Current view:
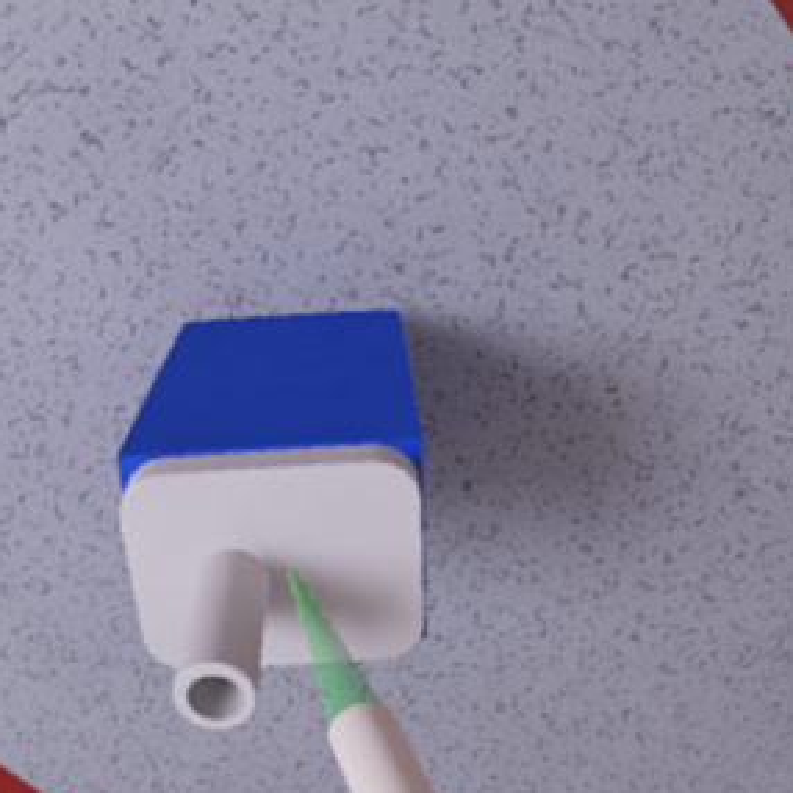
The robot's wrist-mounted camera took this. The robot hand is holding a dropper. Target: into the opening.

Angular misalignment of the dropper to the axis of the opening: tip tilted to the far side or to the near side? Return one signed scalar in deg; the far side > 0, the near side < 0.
-1
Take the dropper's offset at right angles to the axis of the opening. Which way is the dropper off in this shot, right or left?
It's off to the right.
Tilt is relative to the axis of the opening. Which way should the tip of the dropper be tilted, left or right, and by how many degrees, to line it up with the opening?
Right, 16 degrees
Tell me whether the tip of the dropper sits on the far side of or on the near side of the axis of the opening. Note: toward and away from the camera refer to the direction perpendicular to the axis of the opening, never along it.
Near side
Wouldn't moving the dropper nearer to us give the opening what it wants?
No
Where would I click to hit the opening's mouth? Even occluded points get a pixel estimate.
(215, 698)
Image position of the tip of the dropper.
(293, 573)
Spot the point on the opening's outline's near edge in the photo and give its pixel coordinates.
(217, 674)
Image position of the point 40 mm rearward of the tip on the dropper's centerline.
(368, 741)
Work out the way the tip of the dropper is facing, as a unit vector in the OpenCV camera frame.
[-0.40, -0.55, 0.73]
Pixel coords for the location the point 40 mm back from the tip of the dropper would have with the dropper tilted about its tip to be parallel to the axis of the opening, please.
(283, 736)
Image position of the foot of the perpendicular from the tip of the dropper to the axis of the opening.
(212, 716)
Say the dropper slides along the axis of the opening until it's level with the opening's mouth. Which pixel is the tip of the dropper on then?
(294, 556)
